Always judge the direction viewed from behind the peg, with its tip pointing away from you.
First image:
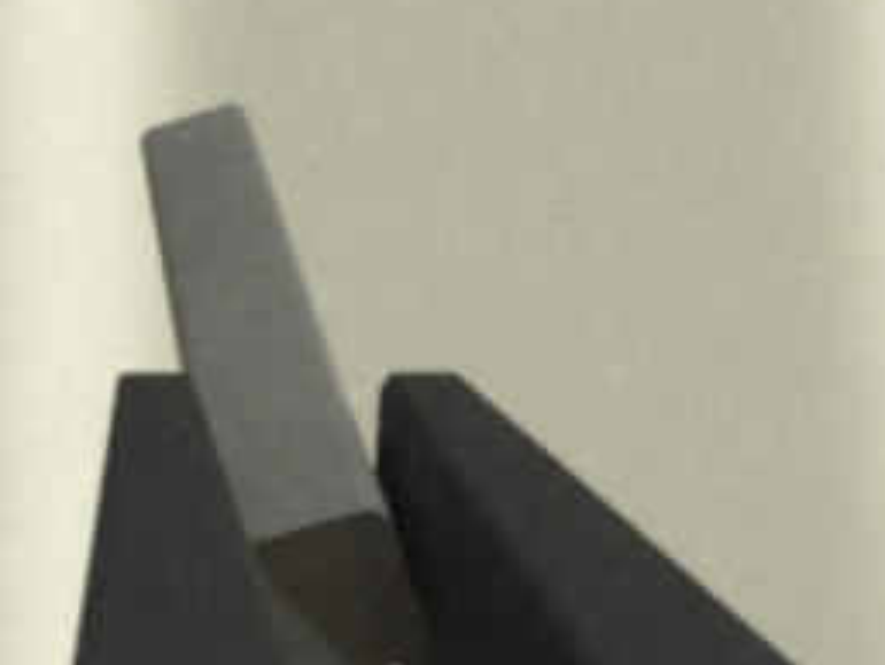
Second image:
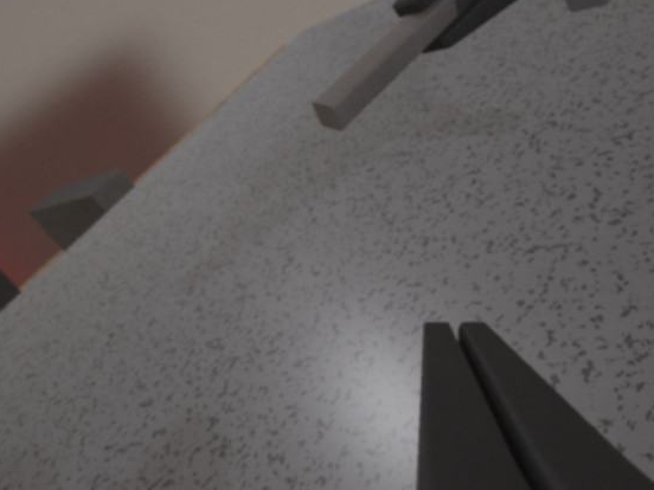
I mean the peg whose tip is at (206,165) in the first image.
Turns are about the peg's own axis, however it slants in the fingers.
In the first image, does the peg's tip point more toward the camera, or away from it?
away

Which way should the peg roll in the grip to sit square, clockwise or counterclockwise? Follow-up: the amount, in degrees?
clockwise, 20°

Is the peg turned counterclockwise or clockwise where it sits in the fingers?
counterclockwise
